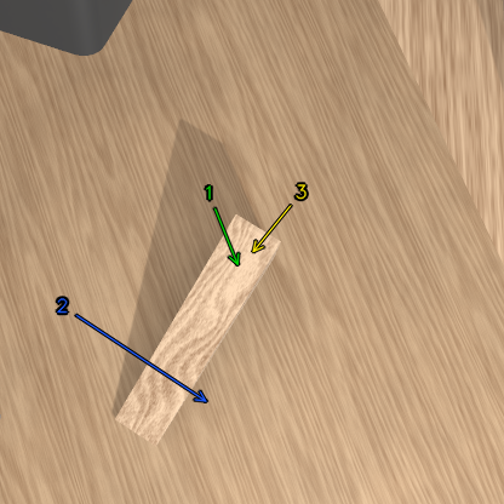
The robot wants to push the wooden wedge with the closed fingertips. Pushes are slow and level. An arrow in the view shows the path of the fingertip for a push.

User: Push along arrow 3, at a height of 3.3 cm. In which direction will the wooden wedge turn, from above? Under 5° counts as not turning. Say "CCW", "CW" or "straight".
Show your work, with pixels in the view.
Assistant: The push goes from [290, 205] to [253, 251].
In the view, it goes mostly down.
The center of mass is at [213, 306].
The push's line passes through the center of mass.
Pushing down, through the center of mass, slides it with almost no turn.
Answer: straight
